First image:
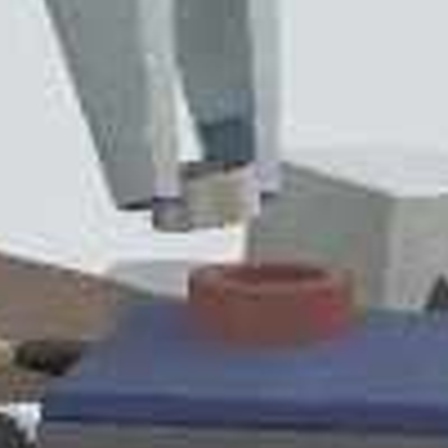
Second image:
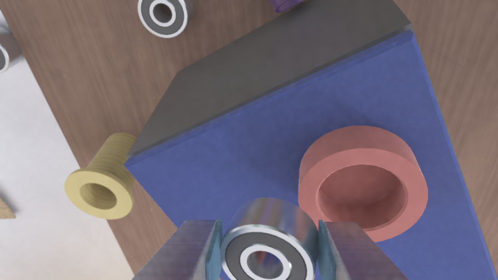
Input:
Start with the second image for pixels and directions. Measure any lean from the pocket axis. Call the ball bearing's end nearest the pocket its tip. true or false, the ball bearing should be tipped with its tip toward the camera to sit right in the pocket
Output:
true
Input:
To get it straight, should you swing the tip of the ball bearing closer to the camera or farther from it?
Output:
closer
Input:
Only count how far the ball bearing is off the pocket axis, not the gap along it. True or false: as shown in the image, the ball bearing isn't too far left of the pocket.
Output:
False
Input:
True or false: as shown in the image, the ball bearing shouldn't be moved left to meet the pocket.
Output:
True
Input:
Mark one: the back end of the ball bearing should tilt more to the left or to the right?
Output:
right
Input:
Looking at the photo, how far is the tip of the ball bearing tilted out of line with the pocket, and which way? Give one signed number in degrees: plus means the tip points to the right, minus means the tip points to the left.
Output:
6°
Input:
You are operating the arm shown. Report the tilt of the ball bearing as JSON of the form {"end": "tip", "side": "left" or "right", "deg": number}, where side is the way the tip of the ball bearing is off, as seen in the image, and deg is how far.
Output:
{"end": "tip", "side": "right", "deg": 6}
